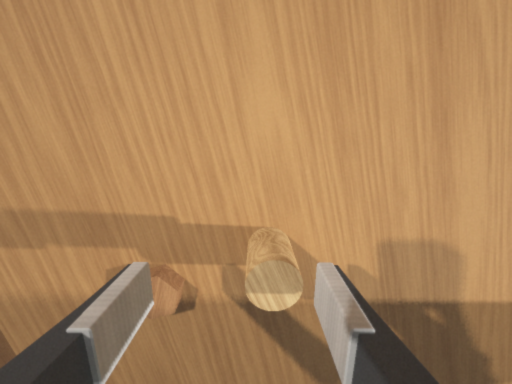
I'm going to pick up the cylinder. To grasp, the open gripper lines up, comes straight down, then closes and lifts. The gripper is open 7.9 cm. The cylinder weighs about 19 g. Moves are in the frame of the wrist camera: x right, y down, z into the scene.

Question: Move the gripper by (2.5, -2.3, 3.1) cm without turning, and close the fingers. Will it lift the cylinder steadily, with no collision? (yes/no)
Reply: no
